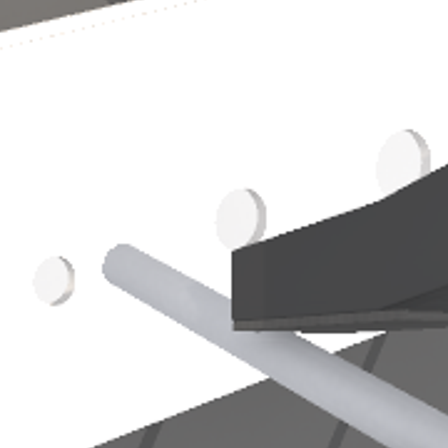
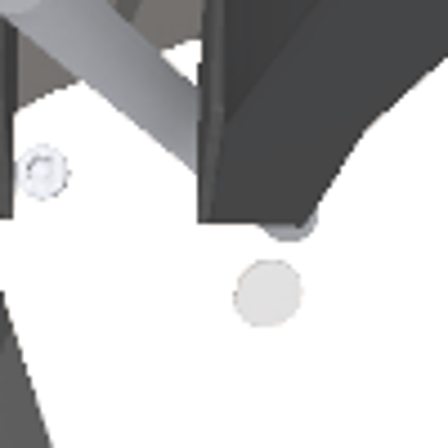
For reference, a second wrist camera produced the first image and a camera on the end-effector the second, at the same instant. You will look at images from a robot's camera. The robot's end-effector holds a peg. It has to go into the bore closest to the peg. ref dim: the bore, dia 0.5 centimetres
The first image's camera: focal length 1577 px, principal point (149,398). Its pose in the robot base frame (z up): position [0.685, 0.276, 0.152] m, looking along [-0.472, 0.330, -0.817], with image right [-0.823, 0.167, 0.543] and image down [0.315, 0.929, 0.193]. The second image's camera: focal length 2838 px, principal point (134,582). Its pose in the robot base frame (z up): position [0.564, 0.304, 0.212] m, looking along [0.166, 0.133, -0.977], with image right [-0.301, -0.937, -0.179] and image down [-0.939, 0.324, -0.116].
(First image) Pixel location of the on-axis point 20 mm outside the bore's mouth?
(165,310)

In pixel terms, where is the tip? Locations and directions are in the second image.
(290,214)

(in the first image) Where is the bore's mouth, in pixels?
(55,281)

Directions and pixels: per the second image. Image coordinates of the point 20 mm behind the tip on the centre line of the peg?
(196,131)

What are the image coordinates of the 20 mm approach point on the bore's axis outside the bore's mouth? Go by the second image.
(227,224)

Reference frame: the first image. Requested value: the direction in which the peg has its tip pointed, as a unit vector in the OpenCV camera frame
[-0.51, -0.35, 0.79]

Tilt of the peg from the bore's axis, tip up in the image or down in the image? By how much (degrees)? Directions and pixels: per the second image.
1 degree down

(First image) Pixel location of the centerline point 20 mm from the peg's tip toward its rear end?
(242,333)

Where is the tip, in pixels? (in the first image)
(121,264)

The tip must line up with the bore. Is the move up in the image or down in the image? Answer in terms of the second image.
Down

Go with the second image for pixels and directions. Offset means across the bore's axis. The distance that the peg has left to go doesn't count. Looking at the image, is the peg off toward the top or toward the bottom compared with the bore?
It's off toward the top of the image.

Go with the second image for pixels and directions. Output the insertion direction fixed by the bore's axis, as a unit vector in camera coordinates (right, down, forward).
[0.18, 0.12, 0.98]

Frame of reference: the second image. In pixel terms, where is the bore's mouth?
(268,291)

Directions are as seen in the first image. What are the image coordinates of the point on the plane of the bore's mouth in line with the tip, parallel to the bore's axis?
(42,246)

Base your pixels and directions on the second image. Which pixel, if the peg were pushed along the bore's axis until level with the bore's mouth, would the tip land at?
(316,264)

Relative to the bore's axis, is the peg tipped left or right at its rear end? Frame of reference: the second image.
Left

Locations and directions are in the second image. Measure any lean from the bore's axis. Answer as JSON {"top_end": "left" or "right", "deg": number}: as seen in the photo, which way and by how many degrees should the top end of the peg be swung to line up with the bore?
{"top_end": "right", "deg": 9}
